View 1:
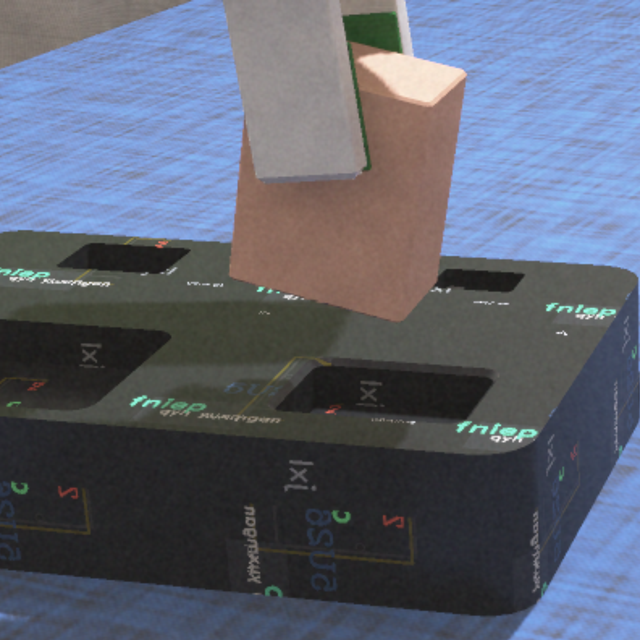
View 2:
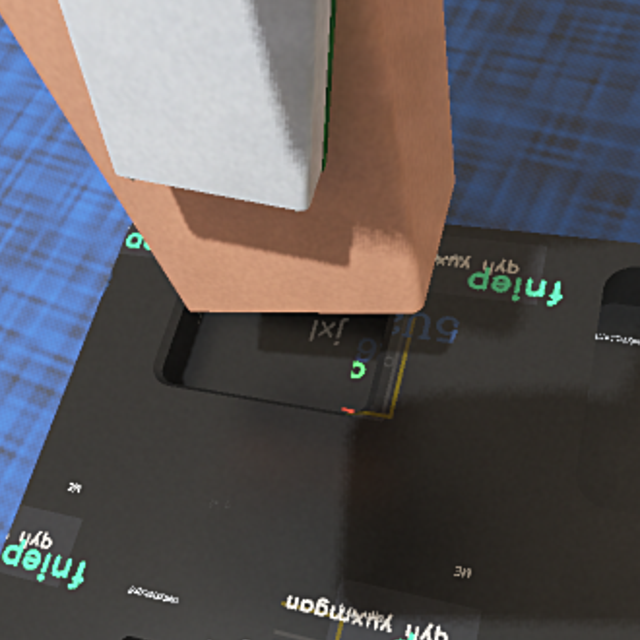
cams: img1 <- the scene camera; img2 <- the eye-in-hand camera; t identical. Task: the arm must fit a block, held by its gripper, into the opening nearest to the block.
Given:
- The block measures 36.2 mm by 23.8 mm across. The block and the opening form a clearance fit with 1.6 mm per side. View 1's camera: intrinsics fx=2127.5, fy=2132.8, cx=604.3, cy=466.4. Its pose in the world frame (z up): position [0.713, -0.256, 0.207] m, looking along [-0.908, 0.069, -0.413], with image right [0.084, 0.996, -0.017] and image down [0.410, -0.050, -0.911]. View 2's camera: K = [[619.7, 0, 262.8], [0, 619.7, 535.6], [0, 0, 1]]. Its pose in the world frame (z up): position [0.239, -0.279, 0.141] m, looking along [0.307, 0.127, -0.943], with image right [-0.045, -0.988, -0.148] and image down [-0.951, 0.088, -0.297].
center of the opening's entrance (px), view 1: (385, 389)
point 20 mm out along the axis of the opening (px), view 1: (379, 295)

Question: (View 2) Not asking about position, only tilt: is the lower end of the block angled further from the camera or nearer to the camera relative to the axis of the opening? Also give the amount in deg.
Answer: nearer, 6°

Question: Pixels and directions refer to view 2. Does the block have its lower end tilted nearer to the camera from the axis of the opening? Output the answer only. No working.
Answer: yes
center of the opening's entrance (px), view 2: (275, 330)
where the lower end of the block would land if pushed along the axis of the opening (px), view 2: (324, 339)

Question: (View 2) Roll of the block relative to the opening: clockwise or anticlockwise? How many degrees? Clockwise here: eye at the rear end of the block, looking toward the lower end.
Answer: 0°
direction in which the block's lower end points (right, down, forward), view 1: [-0.17, 0.87, 0.47]

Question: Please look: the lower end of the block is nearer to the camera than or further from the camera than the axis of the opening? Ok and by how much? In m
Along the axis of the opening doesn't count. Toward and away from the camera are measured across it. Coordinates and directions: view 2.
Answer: nearer, 0.004 m

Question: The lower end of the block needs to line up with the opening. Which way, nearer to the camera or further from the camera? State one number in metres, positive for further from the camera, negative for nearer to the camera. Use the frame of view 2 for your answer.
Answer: 0.004
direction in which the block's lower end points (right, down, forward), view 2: [0.33, 0.36, 0.87]
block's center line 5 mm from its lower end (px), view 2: (306, 222)
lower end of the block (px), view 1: (334, 280)
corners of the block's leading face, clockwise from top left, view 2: (233, 198), (451, 181), (418, 312), (190, 310)
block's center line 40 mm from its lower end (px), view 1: (357, 90)
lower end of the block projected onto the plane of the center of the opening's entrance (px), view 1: (341, 385)
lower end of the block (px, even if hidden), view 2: (315, 249)

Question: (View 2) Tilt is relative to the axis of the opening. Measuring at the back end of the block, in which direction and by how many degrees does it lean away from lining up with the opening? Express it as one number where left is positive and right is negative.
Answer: +10°
